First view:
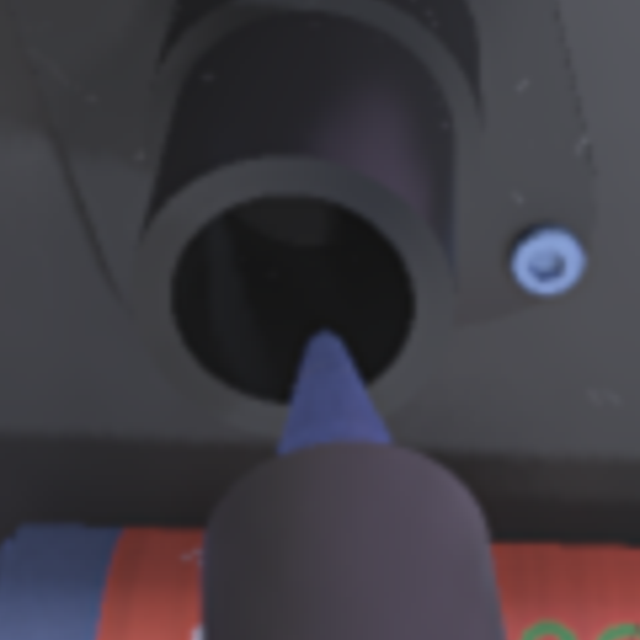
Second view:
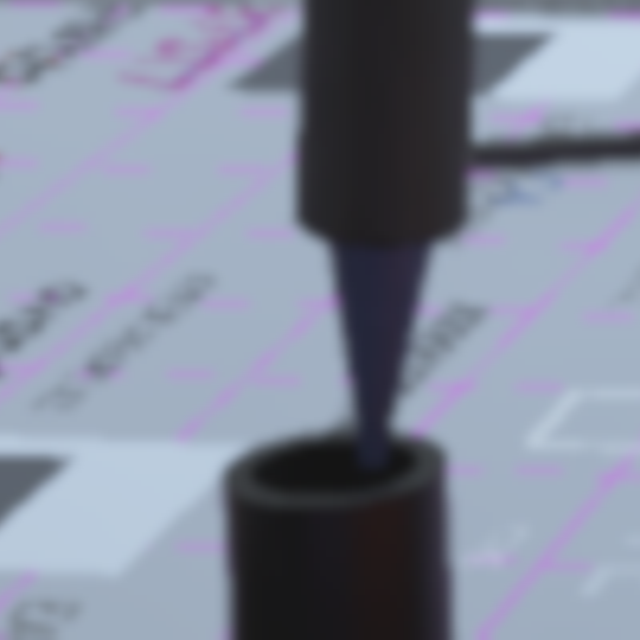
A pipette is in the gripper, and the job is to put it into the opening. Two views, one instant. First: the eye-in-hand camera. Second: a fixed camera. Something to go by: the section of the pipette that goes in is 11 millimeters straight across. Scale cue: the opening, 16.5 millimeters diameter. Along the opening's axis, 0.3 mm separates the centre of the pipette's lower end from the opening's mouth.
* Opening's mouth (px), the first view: x=293, y=303
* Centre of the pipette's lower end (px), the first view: x=324, y=347
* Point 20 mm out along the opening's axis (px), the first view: x=271, y=474
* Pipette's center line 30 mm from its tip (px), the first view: x=352, y=625
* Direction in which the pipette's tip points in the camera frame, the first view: [-0.11, -0.57, 0.81]
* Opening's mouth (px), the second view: x=334, y=466
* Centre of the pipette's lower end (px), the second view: x=372, y=465
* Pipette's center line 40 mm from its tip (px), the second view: x=387, y=53
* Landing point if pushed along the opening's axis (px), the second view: x=372, y=468
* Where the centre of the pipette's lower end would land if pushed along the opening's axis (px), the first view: x=324, y=345
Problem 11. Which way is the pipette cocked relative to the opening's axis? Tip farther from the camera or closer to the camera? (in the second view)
Closer
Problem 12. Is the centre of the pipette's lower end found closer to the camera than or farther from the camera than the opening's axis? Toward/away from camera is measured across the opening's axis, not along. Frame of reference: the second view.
Closer
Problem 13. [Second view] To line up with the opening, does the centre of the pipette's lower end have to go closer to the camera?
No
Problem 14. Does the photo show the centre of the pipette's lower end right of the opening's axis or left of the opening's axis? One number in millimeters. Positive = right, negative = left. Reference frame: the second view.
3.6
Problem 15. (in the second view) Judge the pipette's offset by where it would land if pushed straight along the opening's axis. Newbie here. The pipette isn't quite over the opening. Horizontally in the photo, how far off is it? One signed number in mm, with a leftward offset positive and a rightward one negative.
-3.6 mm
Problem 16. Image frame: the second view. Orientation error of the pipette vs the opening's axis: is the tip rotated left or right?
Left
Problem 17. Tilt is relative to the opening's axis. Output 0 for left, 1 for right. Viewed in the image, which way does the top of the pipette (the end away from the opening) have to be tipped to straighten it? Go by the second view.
0
